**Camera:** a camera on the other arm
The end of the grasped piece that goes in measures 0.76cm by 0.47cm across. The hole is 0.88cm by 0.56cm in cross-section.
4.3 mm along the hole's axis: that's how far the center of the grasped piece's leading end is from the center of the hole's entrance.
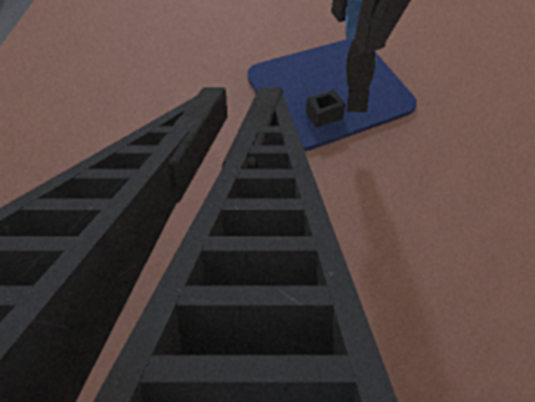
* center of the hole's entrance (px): [326, 100]
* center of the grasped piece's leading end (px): [356, 108]
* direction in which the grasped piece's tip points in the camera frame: [-0.07, 0.79, 0.61]
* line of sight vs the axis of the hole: 45.5°
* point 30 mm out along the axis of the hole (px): [333, 39]
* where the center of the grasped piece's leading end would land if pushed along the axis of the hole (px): [355, 116]

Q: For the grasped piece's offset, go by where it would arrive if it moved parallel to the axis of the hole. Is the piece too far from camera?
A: No

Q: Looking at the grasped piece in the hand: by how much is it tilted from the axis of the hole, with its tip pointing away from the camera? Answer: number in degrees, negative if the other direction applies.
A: -4.3

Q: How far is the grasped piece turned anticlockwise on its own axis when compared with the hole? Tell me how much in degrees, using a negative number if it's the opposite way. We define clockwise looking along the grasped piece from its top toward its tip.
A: -28.3

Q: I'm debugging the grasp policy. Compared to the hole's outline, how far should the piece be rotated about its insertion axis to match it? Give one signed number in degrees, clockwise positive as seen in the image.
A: -28.3°

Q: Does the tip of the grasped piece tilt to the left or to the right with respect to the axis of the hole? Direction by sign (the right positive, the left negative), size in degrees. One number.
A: 2.9
